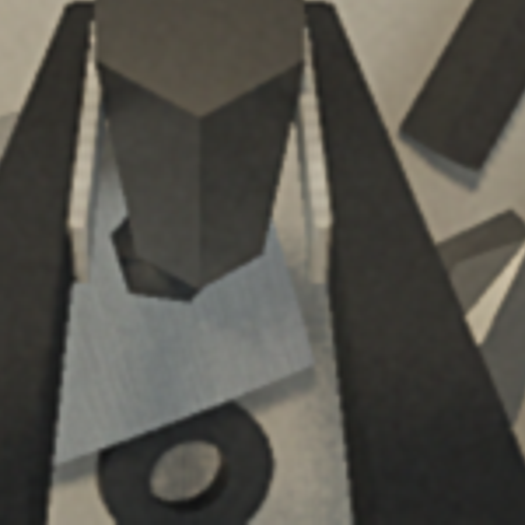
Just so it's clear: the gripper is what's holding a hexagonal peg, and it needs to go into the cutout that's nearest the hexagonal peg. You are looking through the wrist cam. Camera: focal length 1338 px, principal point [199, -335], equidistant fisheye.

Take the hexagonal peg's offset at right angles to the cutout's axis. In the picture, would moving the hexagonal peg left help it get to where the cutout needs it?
No

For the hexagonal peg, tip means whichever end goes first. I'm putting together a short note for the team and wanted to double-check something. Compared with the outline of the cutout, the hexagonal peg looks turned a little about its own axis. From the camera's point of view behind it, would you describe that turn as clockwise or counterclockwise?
Clockwise

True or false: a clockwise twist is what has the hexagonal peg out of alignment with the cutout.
True

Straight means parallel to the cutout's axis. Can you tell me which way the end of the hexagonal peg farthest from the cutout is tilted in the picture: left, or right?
Left

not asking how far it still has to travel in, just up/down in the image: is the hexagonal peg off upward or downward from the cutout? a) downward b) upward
b

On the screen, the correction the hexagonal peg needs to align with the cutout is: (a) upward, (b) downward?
(b) downward

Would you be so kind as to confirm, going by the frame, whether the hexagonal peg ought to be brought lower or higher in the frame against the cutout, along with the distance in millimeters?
Lower, 11 mm

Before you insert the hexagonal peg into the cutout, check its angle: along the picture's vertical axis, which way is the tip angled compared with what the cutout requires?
Down
